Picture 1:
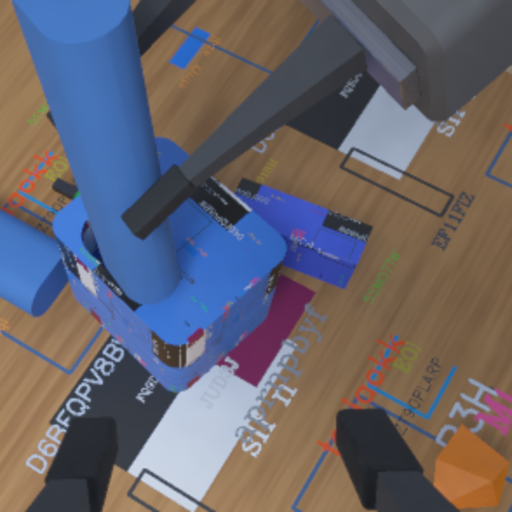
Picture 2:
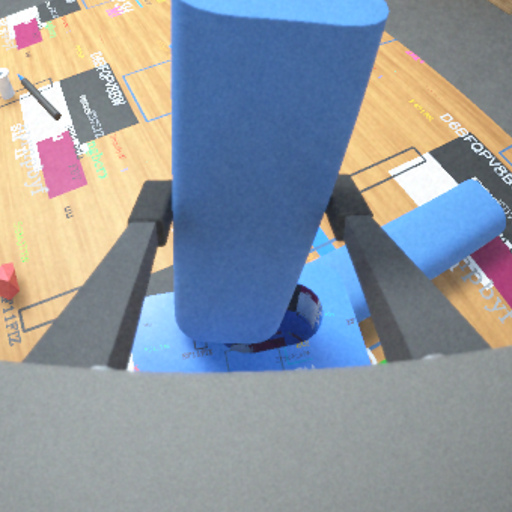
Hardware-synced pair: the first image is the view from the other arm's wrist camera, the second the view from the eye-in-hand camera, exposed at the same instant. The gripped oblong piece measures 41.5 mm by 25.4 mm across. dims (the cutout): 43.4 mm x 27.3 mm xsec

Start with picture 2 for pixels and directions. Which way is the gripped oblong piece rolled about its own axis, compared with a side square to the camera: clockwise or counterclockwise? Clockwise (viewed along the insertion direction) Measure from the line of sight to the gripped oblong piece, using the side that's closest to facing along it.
Counterclockwise

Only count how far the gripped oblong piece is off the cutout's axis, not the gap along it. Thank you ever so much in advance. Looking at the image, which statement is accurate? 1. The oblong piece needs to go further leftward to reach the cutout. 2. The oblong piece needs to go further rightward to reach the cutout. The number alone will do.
2

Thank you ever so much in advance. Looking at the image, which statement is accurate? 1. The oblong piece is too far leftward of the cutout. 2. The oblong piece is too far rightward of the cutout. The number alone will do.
1

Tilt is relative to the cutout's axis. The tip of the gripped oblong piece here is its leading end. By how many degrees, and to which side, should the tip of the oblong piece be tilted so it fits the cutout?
7.4° to the right

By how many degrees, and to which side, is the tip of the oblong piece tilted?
7.4° to the left

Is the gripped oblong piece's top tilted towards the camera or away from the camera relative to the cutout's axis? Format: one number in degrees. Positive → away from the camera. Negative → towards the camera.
2.5

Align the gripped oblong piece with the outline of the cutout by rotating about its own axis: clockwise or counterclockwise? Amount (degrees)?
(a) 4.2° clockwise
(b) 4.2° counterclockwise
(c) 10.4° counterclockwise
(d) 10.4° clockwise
c
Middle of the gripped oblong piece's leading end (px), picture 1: [140, 266]
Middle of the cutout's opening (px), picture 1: [123, 245]
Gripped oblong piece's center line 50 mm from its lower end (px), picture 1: [120, 189]
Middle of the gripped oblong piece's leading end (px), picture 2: [228, 313]
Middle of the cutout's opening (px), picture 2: [268, 316]
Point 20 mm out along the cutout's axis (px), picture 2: [270, 294]
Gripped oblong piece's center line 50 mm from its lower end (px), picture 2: [242, 237]
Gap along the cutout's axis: 4.3 mm
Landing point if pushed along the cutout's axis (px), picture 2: [228, 317]
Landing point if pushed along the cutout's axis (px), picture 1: [141, 271]

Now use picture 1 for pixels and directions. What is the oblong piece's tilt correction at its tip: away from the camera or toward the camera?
The tip needs 5.6° away from the camera.

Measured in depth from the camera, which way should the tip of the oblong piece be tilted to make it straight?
Away from the camera

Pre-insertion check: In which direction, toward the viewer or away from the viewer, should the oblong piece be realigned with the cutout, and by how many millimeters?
Away from the viewer, 14.2 mm

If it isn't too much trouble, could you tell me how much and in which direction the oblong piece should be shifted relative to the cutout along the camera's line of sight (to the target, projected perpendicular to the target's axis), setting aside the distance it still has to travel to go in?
14.2 mm away from the camera
